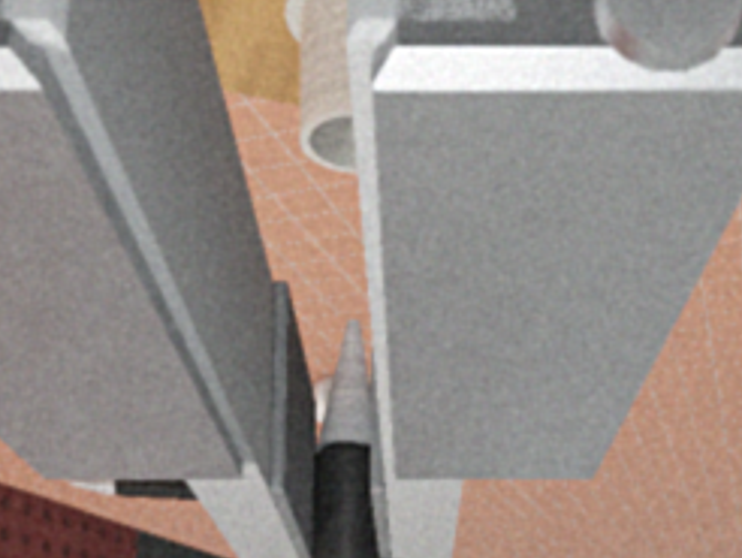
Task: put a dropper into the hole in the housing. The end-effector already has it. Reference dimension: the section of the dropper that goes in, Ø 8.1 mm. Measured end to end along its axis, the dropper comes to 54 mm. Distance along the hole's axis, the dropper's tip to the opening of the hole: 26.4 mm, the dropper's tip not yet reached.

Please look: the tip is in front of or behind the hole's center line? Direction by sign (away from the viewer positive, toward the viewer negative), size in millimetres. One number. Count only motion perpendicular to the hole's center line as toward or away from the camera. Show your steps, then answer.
Tip at [353, 321], hole at [356, 143]
Gap along the axis ≈ 26.4 mm
Pushed straight in, it lands at [354, 121]
Its miss has a component of 22.0 px toward the viewer
Scale that way ≈ 4.38 px/mm
Offset = 22.0 / 4.38 = 5.0 mm
Final answer: -5.0
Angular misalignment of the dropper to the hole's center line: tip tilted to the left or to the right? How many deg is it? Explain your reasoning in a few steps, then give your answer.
Tip at [353, 321]
20 mm back along its center line: [348, 478]
If it were straight, that would be at [352, 479]
The difference has a component of 4.5 px to the left
At about 8.14 px/mm, that's 4.5 / 8.14 = 0.6 mm
Its back end leans asin(0.6 / 20) = 2° that way, so its tip points to the right
Final answer: 2° right
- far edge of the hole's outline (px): [356, 168]
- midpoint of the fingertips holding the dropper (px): [348, 485]
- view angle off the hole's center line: 60°
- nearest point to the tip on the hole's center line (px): [355, 337]
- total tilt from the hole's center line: 2°
